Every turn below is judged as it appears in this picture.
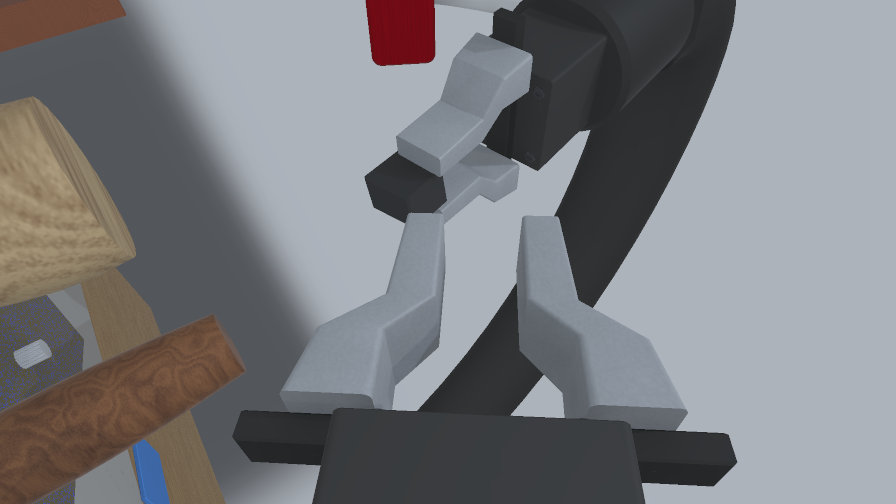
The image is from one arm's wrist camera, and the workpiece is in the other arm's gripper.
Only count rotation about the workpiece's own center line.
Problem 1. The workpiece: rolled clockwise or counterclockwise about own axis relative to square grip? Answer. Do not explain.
counterclockwise
